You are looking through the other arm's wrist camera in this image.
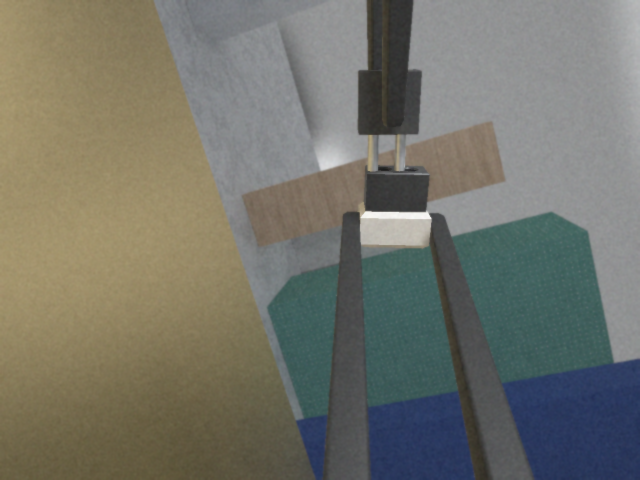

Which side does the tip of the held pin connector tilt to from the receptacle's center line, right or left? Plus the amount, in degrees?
right, 2°
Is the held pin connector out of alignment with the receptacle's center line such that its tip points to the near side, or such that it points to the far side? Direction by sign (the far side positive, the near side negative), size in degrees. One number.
0
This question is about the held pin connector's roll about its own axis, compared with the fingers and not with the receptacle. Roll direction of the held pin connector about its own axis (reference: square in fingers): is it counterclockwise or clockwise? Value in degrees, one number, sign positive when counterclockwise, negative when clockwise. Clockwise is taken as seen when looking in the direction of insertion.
-11
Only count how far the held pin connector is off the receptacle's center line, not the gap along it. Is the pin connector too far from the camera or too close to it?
Too close to the camera, by 3 mm.
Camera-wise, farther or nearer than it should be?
Nearer
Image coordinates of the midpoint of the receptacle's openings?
x=396, y=169
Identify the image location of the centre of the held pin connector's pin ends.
x=385, y=170
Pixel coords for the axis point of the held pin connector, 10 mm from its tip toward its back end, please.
x=387, y=136
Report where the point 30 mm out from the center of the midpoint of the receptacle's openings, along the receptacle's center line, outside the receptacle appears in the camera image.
x=403, y=64
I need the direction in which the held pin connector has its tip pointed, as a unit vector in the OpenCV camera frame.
[0.01, 0.93, 0.38]
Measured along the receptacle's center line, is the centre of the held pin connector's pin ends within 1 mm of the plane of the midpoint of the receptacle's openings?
yes
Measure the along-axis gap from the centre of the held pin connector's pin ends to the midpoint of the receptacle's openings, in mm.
0 mm
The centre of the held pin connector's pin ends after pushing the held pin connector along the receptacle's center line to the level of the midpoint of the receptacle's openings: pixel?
x=385, y=171
